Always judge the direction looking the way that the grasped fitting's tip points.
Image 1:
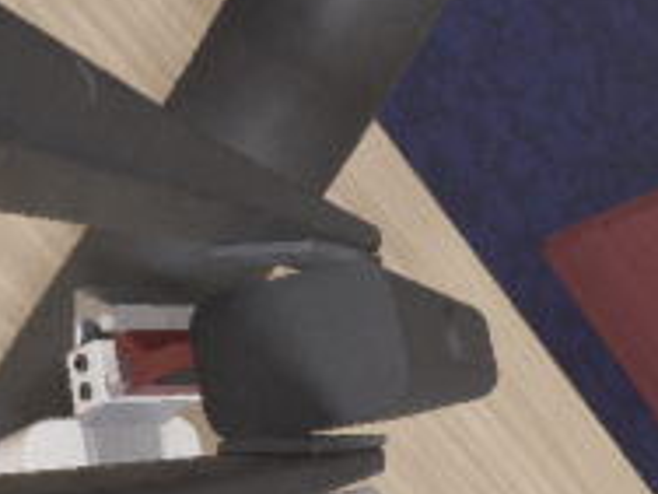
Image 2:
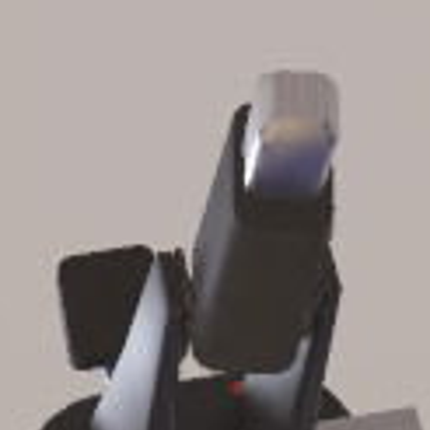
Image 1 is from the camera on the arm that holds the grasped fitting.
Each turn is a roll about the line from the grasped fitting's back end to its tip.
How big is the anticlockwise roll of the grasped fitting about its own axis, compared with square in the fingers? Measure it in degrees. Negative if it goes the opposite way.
12.0
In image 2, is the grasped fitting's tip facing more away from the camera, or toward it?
toward
